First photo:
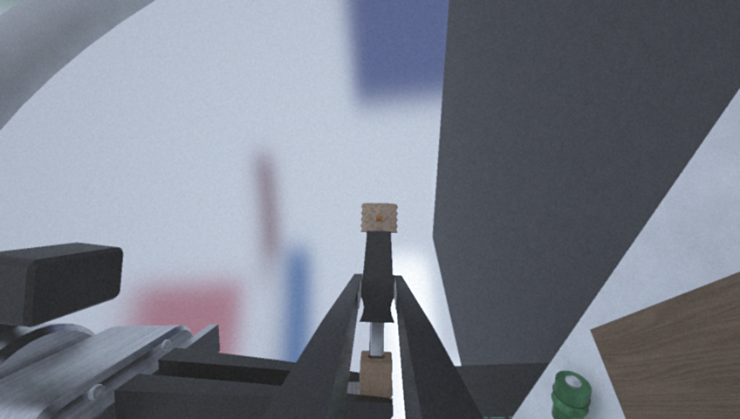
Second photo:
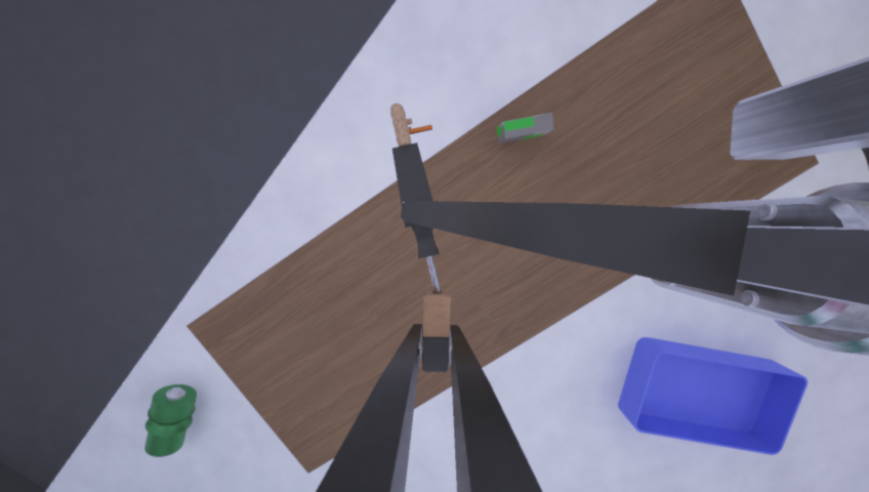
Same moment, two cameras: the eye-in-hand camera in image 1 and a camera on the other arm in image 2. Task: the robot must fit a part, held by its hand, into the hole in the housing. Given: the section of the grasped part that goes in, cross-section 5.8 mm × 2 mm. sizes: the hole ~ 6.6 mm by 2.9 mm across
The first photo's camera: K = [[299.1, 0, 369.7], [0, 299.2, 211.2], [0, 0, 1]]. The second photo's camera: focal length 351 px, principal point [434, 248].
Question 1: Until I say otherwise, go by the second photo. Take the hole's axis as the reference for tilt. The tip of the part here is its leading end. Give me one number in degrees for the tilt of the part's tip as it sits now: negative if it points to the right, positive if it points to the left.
-13.9°
